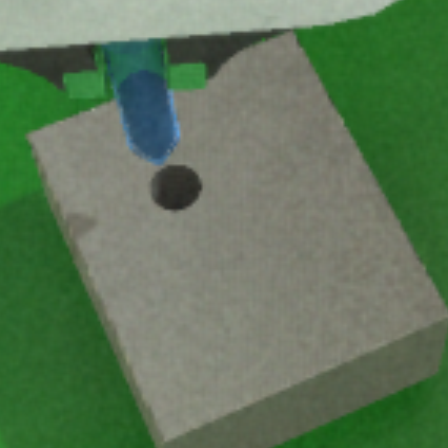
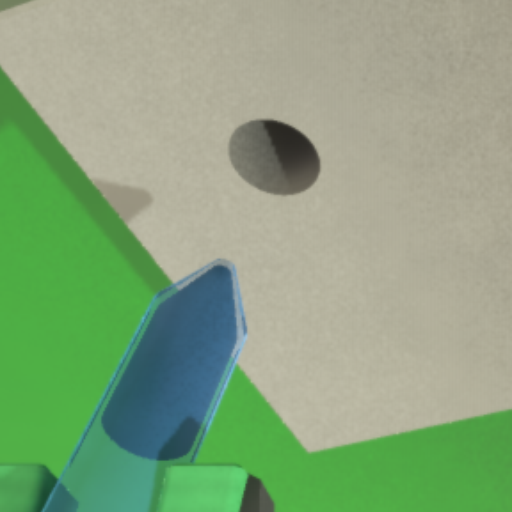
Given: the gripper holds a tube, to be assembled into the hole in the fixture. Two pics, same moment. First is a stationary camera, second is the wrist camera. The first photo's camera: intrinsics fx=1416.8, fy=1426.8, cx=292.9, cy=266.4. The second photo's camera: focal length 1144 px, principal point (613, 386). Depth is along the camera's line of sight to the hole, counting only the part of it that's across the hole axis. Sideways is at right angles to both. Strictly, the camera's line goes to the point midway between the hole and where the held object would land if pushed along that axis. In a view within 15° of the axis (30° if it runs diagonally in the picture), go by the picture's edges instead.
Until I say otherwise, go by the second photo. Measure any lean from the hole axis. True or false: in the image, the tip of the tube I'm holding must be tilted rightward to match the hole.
False
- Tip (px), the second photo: (224, 267)
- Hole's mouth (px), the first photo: (175, 187)
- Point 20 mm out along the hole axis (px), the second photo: (225, 279)
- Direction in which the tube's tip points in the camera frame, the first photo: [0.03, 0.44, 0.90]
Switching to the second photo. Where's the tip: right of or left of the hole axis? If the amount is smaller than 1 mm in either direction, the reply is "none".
none
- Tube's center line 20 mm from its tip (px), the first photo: (144, 97)
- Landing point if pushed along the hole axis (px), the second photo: (260, 178)
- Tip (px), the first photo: (158, 160)
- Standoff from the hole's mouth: 15 mm
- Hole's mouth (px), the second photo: (274, 158)
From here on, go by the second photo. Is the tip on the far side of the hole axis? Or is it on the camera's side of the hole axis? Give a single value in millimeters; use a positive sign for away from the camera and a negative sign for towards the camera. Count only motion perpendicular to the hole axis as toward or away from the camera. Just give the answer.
3
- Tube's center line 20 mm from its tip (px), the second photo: (156, 412)
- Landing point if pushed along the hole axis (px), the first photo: (165, 200)
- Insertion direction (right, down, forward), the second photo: [0.03, -0.72, 0.70]
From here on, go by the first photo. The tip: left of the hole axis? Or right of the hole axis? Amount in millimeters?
2 mm left
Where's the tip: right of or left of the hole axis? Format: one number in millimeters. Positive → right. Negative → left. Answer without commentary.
-2
